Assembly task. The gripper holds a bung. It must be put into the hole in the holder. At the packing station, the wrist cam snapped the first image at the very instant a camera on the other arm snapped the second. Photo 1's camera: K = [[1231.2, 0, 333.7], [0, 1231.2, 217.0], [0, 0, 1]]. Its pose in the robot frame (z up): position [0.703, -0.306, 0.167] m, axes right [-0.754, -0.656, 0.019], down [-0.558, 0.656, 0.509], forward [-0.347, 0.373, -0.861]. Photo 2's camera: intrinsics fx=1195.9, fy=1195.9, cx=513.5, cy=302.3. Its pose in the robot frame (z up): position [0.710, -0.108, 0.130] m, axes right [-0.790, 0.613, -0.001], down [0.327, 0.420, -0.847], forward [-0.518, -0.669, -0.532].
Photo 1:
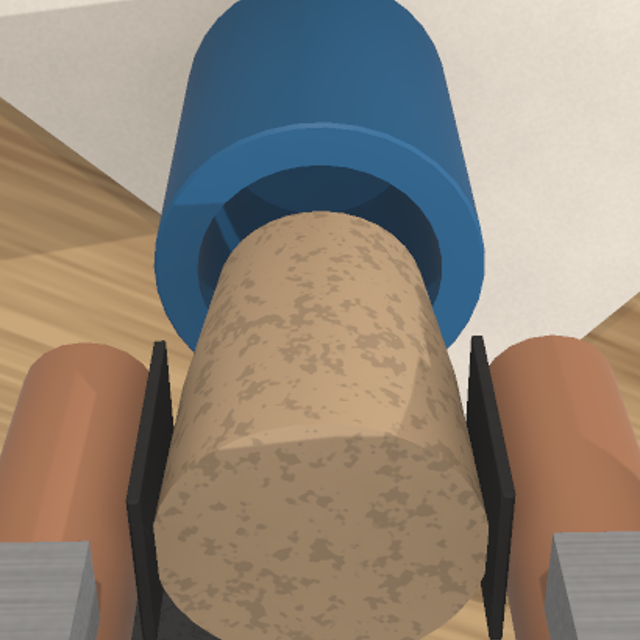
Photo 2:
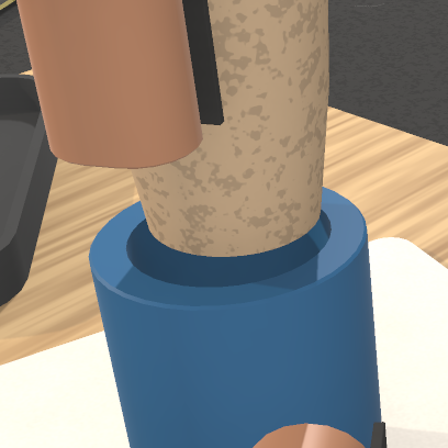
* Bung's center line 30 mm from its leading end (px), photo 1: [321, 490]
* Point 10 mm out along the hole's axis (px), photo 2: [220, 170]
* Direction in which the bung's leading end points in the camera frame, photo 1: [-0.01, -0.53, 0.85]
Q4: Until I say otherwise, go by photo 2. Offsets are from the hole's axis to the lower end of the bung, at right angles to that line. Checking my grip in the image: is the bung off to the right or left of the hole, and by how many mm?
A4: Right, 1 mm
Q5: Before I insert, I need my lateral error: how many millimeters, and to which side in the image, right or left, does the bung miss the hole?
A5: 1 mm, right
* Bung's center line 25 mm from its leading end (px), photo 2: [215, 40]
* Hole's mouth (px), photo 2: [230, 235]
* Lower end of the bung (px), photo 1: [320, 299]
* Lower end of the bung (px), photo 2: [235, 213]
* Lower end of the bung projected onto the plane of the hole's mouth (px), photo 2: [238, 235]
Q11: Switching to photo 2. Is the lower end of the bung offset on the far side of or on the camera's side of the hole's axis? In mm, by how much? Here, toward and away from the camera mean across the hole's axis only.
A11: Camera's side, 1 mm
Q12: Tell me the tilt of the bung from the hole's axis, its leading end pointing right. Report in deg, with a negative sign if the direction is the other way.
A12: -1.3
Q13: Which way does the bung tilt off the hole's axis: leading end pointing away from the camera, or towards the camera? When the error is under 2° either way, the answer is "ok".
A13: ok
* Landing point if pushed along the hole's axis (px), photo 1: [320, 281]
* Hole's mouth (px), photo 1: [320, 273]
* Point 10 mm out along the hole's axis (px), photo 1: [320, 323]
